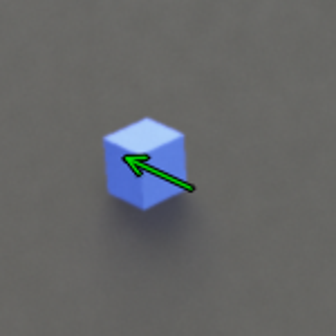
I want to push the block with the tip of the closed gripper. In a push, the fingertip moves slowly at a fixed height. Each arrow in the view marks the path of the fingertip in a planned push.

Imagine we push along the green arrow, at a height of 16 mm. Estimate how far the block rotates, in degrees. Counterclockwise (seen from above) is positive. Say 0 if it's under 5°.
-67
